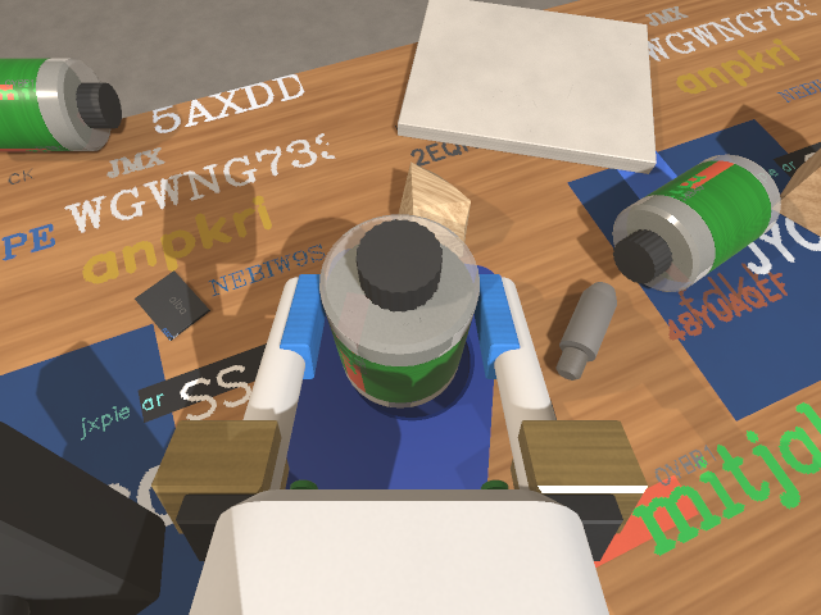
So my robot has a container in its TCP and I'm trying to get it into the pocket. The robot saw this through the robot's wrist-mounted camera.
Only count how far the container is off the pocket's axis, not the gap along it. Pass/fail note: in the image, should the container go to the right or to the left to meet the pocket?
To the right
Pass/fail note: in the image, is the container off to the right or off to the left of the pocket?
Off to the left
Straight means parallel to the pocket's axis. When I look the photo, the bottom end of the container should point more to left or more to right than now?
left
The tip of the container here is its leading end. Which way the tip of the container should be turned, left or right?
It should be turned to the left.
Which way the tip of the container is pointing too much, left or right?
It points too much to the right.
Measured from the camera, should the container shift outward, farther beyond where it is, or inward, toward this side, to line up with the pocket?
Outward
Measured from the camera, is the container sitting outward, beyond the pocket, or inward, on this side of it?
Inward
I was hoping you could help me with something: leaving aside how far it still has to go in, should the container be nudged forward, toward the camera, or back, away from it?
back
